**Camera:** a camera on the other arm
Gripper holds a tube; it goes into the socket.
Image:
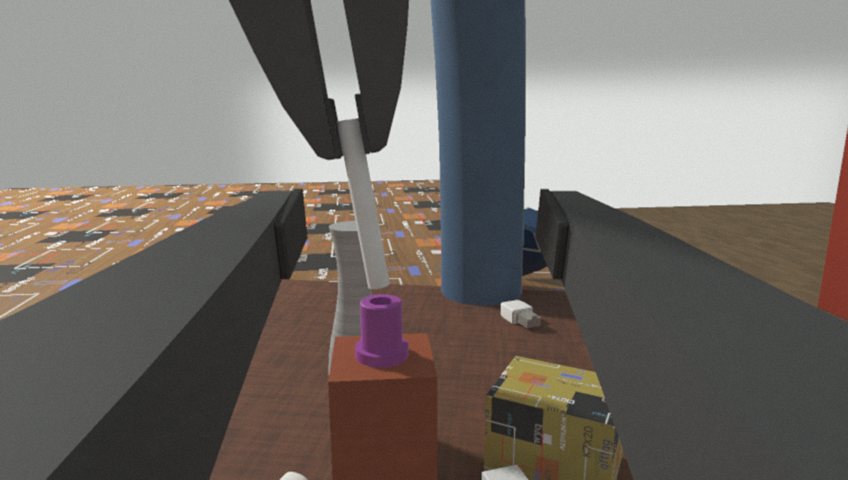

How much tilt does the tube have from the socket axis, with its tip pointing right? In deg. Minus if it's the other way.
8.9

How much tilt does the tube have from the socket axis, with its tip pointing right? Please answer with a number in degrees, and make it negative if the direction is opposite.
8.9

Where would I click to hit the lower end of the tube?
(379, 285)

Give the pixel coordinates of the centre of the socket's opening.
(381, 301)

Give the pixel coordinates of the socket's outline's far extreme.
(381, 297)

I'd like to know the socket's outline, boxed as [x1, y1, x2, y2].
[369, 297, 392, 305]

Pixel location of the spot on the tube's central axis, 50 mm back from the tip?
(350, 130)

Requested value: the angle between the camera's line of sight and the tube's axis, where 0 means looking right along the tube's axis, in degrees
71.9°

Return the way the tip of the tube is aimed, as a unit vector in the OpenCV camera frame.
[0.16, 0.96, 0.23]

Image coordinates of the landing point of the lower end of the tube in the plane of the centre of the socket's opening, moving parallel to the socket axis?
(379, 300)
